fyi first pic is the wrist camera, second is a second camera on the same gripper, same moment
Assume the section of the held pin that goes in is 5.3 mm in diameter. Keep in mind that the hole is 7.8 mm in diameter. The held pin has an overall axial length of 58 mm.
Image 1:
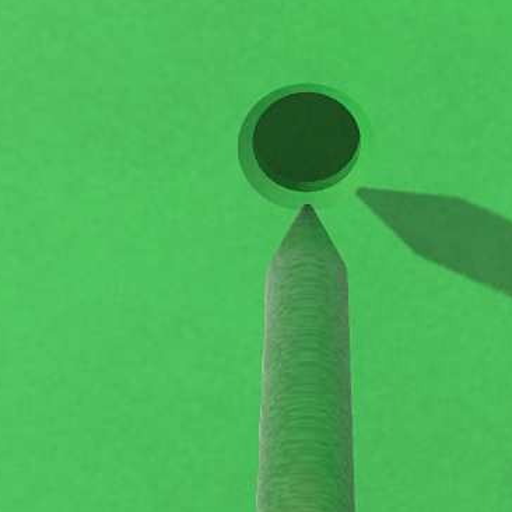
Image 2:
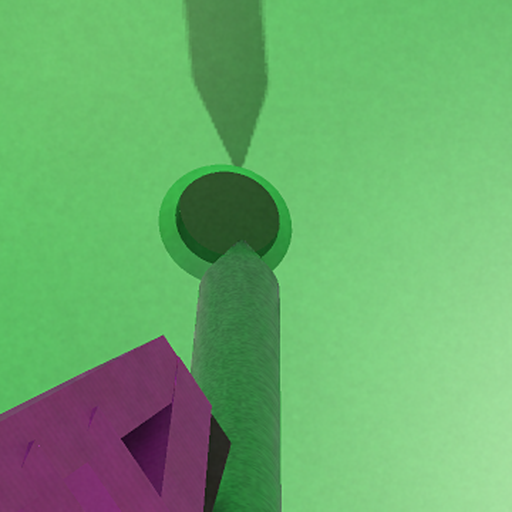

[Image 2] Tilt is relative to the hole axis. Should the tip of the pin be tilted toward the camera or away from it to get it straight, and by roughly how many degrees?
Toward the camera, 6°
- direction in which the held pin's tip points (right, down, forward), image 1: [0.00, -0.50, 0.86]
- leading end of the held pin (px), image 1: x=307, y=208
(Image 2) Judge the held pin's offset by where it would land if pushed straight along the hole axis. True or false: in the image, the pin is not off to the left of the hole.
True
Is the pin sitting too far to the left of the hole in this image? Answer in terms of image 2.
No
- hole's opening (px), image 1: x=306, y=148
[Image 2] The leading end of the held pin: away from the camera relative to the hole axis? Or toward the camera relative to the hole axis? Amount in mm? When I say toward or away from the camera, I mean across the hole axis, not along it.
toward, 1.8 mm
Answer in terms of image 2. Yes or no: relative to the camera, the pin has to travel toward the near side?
No
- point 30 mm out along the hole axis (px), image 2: x=137, y=465
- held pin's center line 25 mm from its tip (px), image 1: x=306, y=458
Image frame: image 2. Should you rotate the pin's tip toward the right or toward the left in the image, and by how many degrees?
Toward the right, 6°
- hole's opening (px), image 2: x=225, y=225
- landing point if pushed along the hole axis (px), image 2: x=252, y=212
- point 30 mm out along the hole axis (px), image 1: x=307, y=361
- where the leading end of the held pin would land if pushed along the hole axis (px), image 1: x=307, y=178
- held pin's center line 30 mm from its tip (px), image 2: x=230, y=469
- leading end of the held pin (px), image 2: x=241, y=244
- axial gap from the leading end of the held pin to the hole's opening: 5.1 mm
